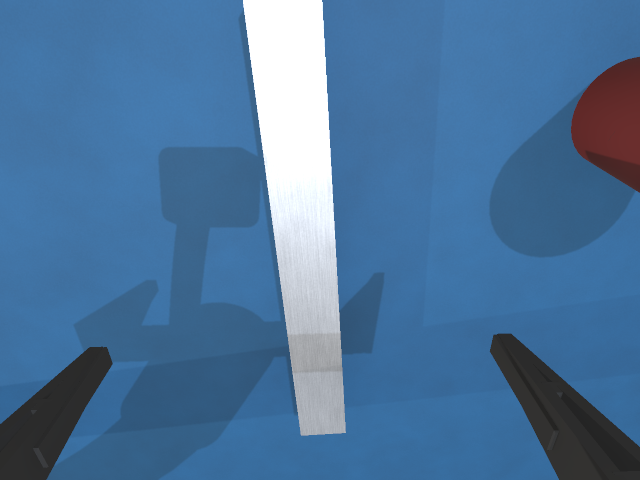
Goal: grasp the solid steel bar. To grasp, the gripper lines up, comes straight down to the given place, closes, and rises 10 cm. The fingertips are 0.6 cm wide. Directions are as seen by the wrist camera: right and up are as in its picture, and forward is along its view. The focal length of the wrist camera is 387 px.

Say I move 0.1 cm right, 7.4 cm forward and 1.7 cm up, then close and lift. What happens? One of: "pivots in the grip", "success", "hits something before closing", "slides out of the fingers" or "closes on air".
success

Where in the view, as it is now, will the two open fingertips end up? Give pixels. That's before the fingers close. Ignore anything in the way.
[195, 273] and [424, 265]
